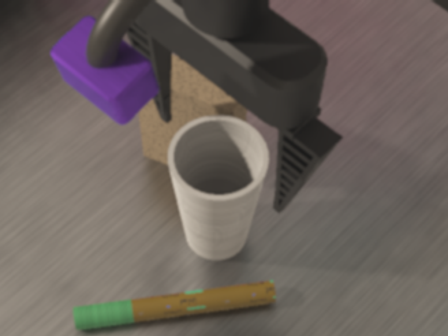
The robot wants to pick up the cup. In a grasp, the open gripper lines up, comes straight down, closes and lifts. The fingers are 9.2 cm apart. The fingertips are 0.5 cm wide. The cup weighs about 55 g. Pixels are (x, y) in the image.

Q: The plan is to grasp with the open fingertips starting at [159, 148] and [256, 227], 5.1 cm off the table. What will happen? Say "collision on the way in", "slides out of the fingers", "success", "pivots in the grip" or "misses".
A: success
